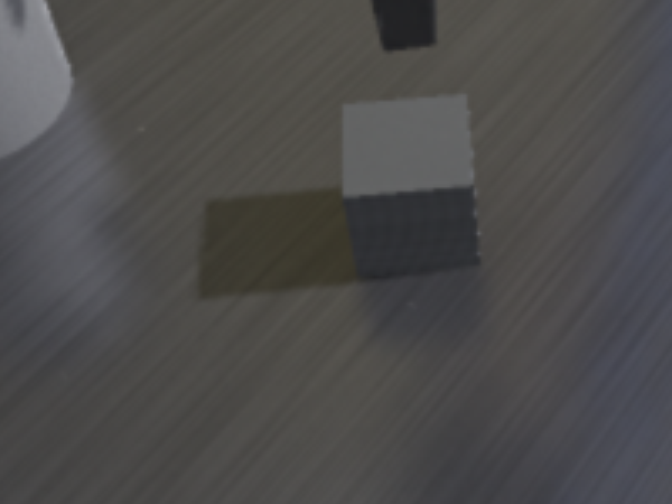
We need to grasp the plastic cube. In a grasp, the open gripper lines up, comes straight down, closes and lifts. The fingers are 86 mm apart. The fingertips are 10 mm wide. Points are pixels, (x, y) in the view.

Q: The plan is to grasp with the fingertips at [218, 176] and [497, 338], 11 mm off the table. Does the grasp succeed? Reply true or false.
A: false
